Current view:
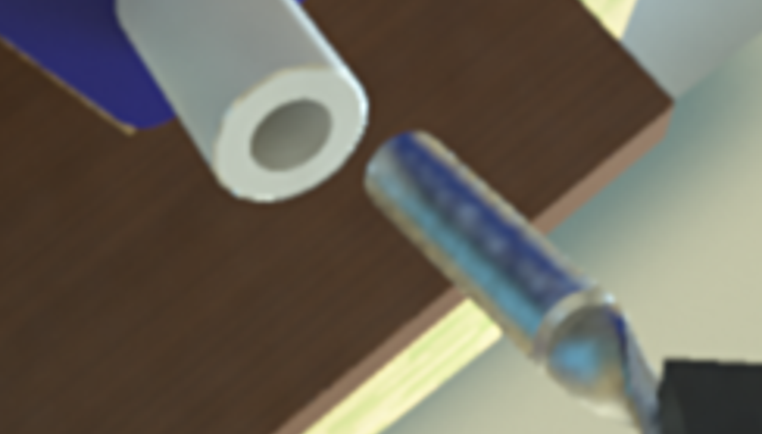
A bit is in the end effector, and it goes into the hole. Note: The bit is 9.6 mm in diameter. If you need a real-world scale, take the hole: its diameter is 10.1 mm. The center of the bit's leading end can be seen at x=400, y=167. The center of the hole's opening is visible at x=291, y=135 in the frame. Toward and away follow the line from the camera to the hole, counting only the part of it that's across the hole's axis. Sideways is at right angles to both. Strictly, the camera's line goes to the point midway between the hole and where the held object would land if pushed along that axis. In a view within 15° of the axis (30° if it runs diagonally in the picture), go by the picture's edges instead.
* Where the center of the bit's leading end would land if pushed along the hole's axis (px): x=363, y=118
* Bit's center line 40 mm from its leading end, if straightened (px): x=595, y=426

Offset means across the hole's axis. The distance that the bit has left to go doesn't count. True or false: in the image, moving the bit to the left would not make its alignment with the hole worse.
True

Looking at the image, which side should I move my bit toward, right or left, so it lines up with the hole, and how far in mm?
Left, 7.7 mm

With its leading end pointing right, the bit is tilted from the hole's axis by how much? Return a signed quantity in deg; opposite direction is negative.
-6

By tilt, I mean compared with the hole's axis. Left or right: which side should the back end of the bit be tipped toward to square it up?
Left
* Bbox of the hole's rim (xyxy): [249, 98, 332, 171]

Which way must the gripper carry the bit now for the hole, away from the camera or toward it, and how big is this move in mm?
Toward the camera, 4.5 mm.
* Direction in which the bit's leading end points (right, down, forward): [-0.48, -0.45, 0.75]
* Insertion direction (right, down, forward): [-0.47, -0.61, 0.64]
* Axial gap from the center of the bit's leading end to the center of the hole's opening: 9.3 mm

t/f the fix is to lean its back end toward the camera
false

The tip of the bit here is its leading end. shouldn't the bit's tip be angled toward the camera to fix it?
yes
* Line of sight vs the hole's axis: 46 deg
